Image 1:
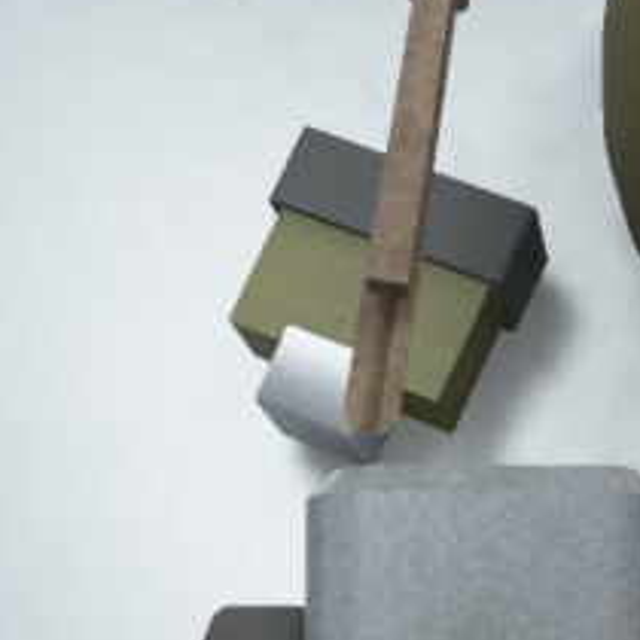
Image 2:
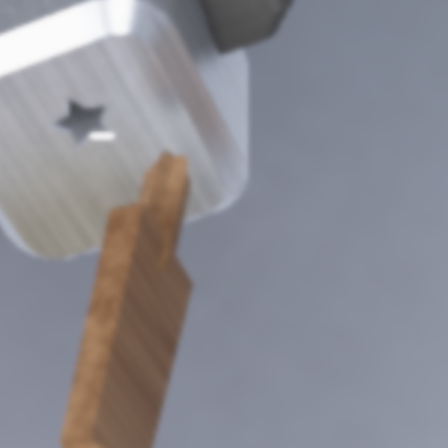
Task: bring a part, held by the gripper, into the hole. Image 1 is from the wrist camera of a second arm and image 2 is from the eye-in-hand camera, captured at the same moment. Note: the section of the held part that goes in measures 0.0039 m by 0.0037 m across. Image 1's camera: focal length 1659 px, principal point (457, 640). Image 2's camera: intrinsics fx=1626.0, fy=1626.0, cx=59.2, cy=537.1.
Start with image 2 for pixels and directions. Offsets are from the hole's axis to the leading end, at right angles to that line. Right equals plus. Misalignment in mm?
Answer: 7.5 mm
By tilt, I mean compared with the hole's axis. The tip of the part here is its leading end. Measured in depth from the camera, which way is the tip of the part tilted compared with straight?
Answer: Toward the camera
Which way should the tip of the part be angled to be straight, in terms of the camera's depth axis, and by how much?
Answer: Away from the camera, 4°
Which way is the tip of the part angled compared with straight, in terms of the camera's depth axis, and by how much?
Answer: Toward the camera, 4°
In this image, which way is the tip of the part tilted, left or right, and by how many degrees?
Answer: Right, 8 degrees
